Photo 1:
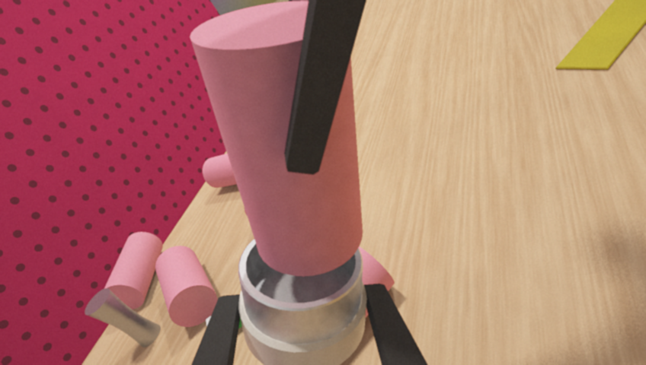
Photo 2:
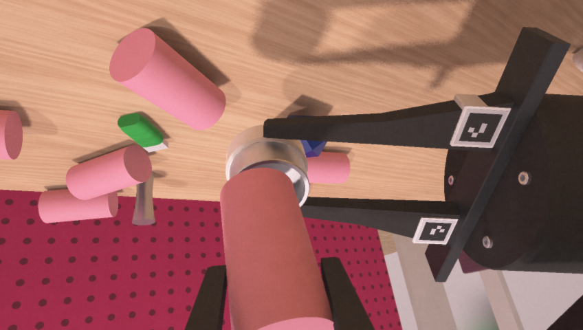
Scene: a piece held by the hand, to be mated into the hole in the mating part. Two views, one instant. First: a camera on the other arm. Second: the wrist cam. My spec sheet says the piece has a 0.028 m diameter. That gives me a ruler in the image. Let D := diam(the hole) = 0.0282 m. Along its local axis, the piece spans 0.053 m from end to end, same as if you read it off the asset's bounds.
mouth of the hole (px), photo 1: [300, 259]
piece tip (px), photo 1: [309, 233]
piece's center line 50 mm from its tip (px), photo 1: [273, 41]
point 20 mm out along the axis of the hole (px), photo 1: [297, 194]
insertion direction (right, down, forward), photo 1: [0.01, 0.85, 0.53]
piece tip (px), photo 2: [257, 194]
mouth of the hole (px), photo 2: [270, 192]
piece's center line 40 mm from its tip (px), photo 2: [277, 294]
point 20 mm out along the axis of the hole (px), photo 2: [274, 230]
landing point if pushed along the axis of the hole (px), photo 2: [257, 187]
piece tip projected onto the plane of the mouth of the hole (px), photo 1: [310, 245]

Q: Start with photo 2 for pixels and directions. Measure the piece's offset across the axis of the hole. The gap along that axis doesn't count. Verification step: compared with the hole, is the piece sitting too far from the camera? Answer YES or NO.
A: NO

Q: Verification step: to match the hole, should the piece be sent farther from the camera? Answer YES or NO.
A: YES

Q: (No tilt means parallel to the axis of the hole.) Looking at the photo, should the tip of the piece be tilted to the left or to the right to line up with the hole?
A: To the right.

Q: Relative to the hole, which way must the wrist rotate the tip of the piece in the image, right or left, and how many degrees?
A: Right, 5 degrees

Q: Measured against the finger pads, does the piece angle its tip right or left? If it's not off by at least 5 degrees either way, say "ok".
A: left

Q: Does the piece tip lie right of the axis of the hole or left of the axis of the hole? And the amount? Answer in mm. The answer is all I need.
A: left, 4.8 mm

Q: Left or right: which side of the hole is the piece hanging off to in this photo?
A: left

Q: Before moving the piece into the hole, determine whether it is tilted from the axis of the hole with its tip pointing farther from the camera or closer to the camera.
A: closer

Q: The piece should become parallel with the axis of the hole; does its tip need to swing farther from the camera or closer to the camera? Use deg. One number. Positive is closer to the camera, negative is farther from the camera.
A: -7

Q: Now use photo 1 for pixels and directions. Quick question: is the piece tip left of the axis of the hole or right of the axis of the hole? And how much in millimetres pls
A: right, 2.6 mm

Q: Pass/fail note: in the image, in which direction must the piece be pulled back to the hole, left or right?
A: Left

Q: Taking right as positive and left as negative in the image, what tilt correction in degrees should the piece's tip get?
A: -6°

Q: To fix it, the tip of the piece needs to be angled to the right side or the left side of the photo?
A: It needs to be angled to the left side.
